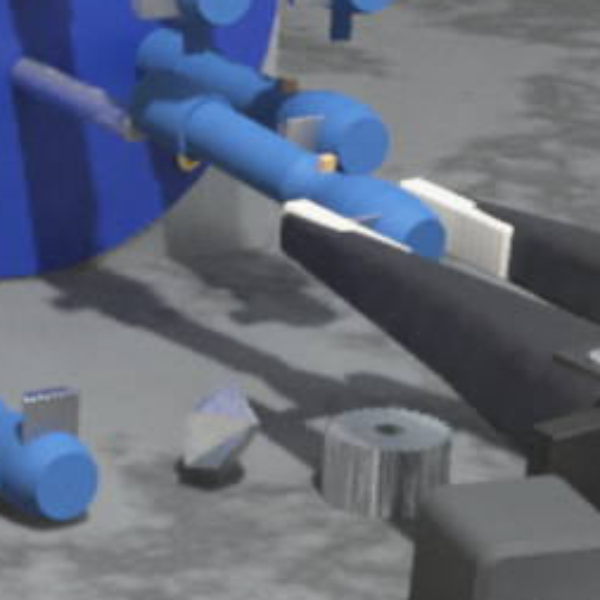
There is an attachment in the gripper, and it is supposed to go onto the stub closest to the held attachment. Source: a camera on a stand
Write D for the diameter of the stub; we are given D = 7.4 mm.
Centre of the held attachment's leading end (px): (155, 100)
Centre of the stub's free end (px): (139, 127)
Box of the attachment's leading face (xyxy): [127, 66, 182, 133]
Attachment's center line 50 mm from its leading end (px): (305, 184)
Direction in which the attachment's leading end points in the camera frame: [-0.68, -0.40, 0.61]
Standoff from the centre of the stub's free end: 1.9 mm
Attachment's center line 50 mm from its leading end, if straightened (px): (279, 156)
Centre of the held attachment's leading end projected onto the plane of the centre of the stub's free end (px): (150, 98)
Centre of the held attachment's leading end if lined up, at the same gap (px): (144, 129)
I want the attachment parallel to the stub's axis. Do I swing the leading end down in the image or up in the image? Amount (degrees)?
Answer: Down, 3°
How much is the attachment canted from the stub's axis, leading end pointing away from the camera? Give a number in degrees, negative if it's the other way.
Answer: -11
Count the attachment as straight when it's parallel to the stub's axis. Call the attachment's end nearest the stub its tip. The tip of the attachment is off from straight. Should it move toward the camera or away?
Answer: away
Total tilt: 12°
